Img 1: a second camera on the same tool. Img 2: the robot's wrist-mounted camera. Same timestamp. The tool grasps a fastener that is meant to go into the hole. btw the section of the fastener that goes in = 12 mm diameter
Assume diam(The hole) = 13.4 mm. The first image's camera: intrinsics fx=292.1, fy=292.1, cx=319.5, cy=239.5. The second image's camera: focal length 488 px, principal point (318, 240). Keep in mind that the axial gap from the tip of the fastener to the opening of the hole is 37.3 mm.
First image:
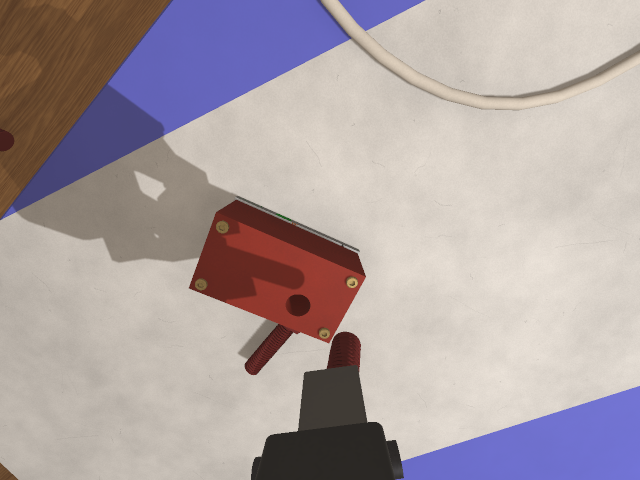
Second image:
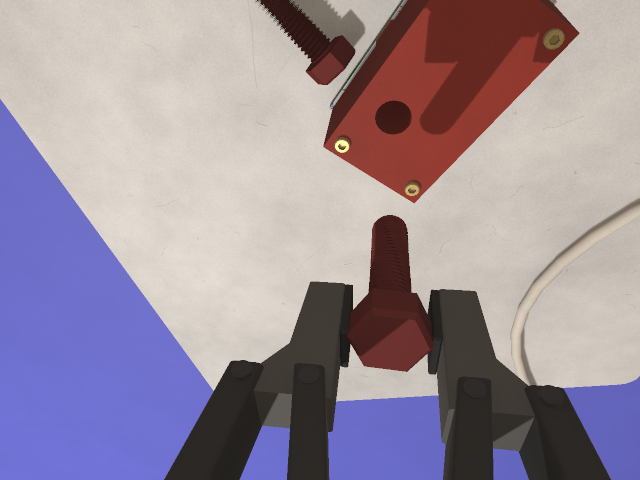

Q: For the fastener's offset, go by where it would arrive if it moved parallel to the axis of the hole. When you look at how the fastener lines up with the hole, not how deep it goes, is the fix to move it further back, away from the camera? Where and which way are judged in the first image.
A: Yes
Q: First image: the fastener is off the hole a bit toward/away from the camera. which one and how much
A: toward, 4 mm
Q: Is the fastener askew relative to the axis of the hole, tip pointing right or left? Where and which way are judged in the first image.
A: Right
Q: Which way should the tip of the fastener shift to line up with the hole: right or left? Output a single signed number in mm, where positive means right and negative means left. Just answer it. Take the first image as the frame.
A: -23
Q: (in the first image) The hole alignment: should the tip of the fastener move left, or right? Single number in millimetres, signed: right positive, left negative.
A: -23
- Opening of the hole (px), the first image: (298, 305)
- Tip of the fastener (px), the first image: (346, 343)
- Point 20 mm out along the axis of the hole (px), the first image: (294, 327)
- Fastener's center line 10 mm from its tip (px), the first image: (344, 360)
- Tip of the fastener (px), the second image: (389, 229)
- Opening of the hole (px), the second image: (393, 117)
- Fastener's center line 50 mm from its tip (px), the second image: (390, 324)
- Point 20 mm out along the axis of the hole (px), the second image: (392, 144)
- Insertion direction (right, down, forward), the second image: [0.13, -0.64, 0.76]
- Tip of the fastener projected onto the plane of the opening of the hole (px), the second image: (391, 171)
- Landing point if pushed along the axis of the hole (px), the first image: (340, 298)
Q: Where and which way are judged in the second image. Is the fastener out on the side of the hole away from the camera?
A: Yes
